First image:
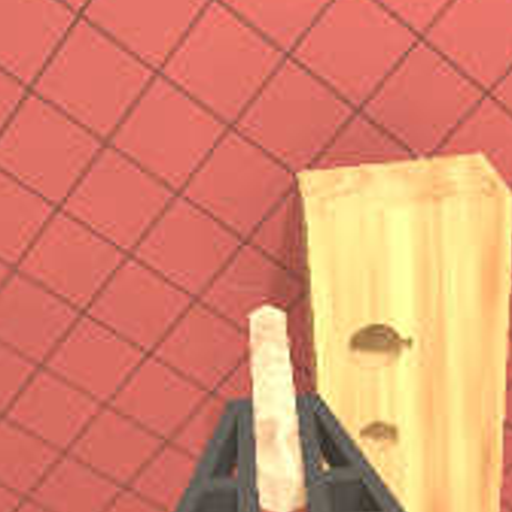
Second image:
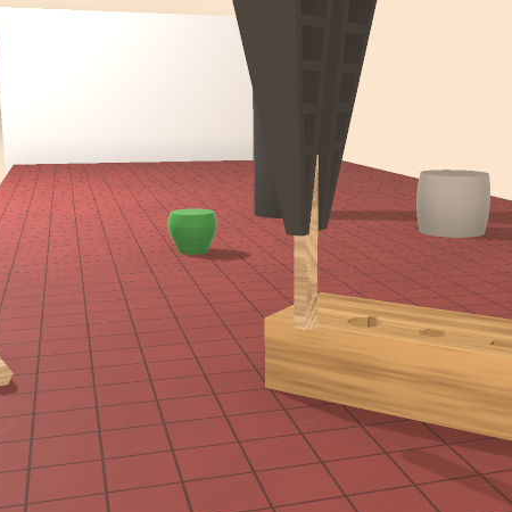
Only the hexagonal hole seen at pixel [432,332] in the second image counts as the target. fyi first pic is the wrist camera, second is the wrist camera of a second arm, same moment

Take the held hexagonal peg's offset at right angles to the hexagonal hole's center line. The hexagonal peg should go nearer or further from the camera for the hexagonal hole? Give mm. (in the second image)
Further, 6.4 mm.
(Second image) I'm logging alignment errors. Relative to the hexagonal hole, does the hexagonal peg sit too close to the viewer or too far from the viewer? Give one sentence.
It sits too close to the viewer.
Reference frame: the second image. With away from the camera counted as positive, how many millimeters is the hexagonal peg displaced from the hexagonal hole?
-6.4 mm
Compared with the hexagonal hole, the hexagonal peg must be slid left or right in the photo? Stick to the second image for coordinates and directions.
Right
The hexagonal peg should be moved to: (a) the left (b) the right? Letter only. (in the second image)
b
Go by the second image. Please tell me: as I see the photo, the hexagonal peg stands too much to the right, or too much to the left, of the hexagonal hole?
Too much to the left
